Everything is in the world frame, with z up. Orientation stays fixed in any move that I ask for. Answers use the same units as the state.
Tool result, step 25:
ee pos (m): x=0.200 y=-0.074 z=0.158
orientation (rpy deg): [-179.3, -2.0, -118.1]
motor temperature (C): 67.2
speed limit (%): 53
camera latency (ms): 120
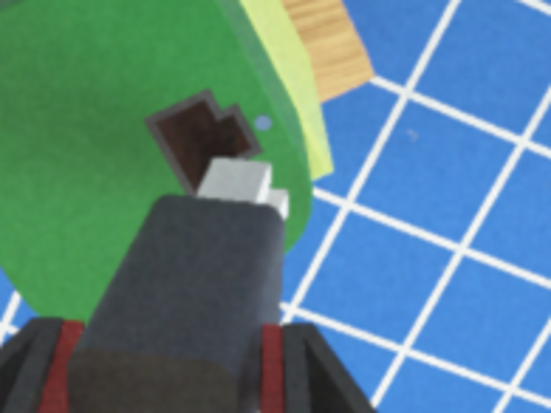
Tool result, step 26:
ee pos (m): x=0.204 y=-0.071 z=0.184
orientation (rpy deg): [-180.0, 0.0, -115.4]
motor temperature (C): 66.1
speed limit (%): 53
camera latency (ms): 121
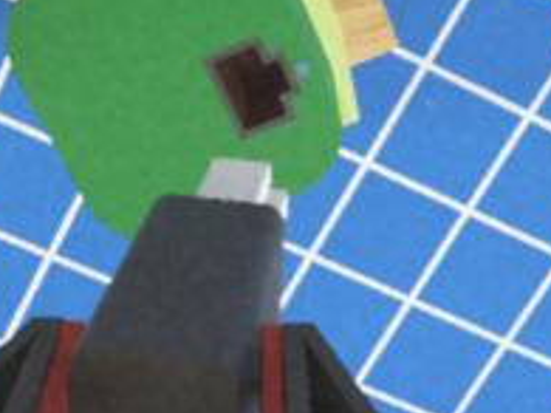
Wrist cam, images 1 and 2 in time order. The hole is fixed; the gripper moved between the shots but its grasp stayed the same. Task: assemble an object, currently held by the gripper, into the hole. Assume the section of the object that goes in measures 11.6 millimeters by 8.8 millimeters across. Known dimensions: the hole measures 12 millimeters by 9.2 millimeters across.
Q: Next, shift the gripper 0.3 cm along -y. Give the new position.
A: x=0.204 y=-0.074 z=0.184
